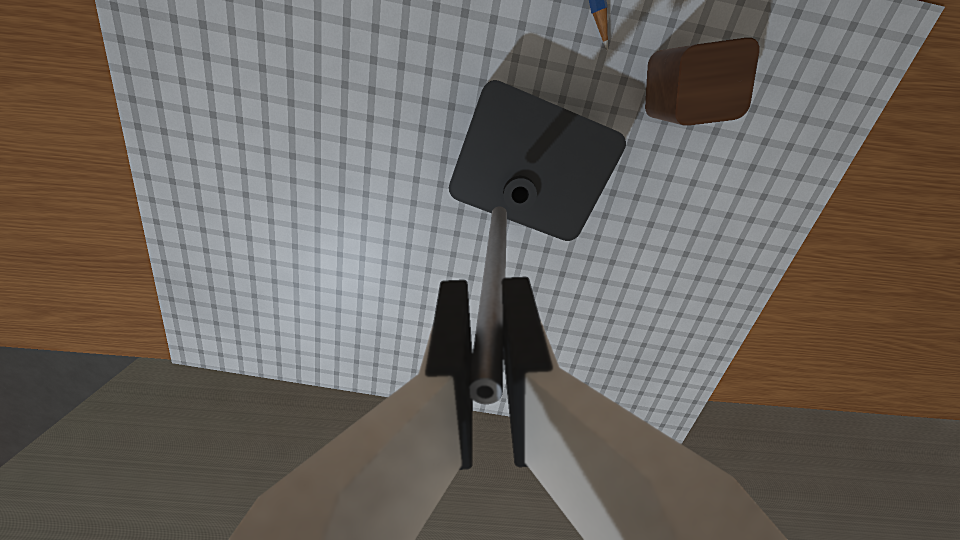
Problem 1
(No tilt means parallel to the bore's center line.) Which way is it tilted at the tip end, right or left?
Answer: right
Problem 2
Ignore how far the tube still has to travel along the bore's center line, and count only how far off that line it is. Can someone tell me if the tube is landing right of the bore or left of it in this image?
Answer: It's landing left of it.
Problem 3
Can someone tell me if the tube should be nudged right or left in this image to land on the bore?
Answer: It should be nudged right.
